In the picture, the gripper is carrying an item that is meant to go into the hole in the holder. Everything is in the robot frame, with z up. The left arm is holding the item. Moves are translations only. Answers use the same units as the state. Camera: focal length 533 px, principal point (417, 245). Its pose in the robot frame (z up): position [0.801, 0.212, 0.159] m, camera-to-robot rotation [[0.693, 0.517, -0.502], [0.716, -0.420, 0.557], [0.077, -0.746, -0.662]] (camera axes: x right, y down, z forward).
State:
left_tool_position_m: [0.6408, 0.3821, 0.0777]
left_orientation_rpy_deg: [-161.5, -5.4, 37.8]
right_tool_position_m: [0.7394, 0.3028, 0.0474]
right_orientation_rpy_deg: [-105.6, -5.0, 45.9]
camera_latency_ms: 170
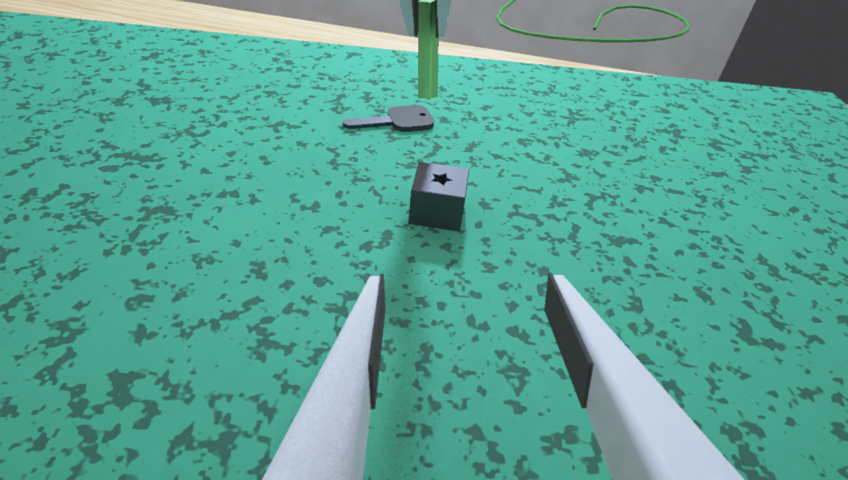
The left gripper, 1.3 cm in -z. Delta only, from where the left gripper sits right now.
[0.0000, 0.0000, -0.0130]
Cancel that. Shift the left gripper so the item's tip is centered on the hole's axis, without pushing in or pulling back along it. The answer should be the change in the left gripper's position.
[0.0320, -0.0209, 0.0000]
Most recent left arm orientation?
[-161.5, -5.4, 37.8]
